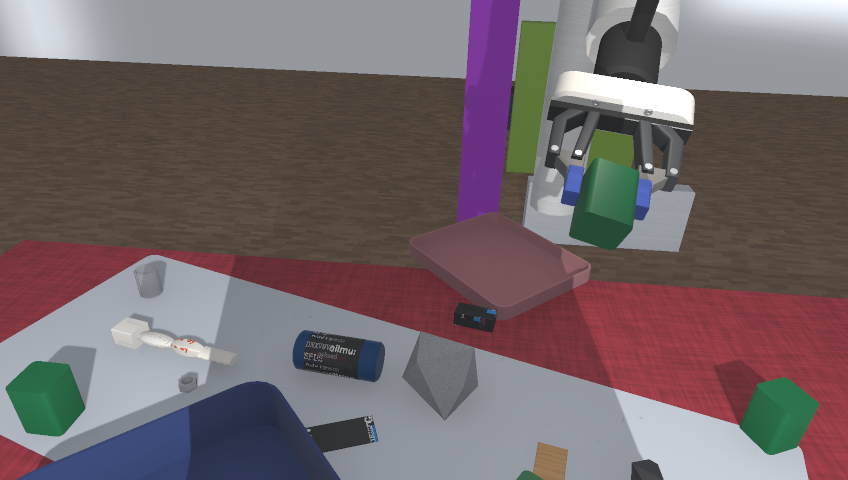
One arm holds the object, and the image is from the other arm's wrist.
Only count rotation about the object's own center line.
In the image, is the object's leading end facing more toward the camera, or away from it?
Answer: toward

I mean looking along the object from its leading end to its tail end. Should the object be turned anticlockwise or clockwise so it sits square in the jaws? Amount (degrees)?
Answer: 10 deg anticlockwise
